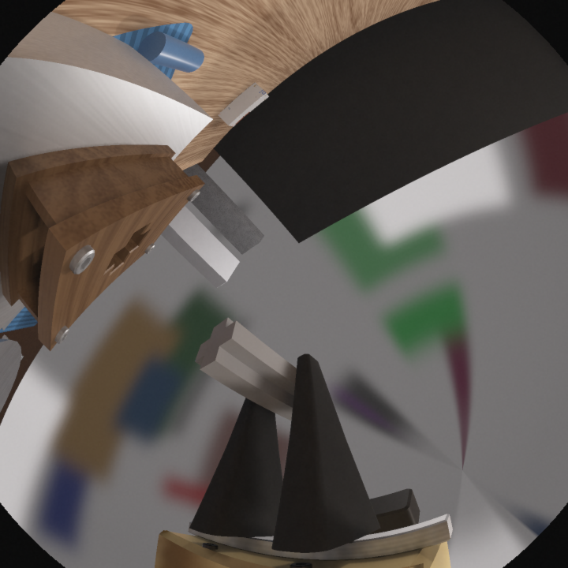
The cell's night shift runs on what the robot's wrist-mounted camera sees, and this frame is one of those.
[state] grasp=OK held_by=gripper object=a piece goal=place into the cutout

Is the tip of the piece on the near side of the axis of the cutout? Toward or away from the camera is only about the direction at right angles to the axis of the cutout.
Yes
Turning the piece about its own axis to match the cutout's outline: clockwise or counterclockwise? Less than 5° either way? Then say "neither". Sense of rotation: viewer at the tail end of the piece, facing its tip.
neither
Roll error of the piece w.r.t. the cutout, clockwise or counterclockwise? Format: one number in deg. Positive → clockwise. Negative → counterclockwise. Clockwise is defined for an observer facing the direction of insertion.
0.0
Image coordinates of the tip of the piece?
(214, 342)
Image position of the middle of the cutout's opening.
(128, 249)
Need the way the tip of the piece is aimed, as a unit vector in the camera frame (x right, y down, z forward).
[-0.63, -0.66, -0.40]
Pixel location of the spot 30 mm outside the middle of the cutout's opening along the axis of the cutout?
(189, 307)
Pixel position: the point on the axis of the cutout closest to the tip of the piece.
(217, 330)
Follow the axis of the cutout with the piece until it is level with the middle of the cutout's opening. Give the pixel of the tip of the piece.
(118, 256)
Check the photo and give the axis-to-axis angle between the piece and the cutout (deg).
0.0°
